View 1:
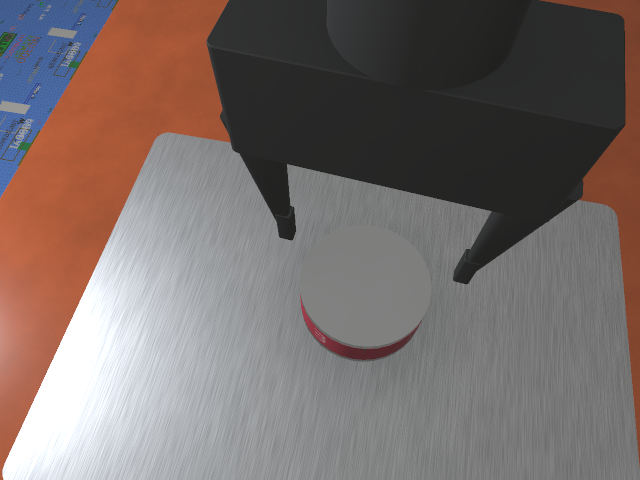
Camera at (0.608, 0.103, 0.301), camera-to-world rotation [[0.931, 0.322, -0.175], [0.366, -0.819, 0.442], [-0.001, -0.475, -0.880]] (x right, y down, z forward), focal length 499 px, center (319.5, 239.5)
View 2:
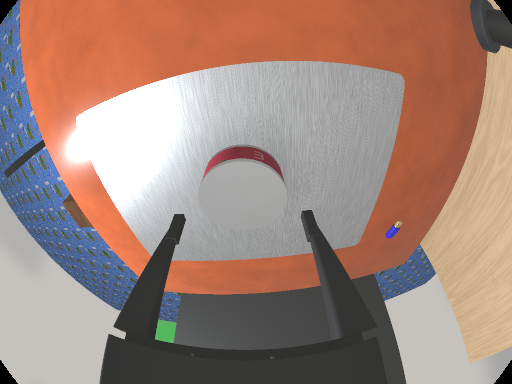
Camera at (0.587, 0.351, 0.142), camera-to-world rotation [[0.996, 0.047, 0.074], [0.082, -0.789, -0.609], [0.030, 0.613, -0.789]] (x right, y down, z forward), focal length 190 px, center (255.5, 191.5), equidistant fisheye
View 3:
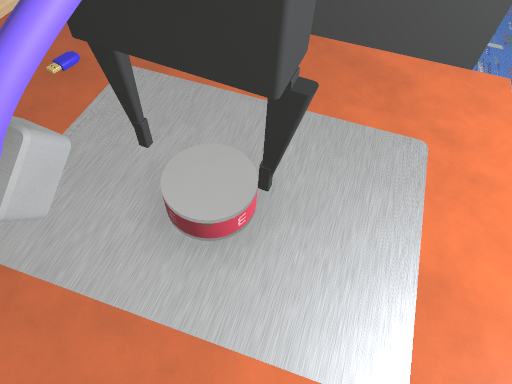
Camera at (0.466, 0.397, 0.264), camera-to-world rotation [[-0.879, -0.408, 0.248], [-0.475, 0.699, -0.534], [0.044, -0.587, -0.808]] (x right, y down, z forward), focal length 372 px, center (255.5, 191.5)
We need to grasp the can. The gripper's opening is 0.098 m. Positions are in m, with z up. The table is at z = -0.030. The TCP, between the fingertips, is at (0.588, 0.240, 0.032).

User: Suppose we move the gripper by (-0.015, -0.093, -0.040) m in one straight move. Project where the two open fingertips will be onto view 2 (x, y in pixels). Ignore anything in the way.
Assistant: (193, 243) and (266, 242)

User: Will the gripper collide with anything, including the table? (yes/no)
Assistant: no

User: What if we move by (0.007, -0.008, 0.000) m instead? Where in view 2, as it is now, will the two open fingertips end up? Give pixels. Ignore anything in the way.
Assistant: (194, 224) and (306, 220)

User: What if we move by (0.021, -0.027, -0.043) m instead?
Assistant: (217, 208) and (305, 205)

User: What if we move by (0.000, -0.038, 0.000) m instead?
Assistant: (192, 243) and (291, 241)
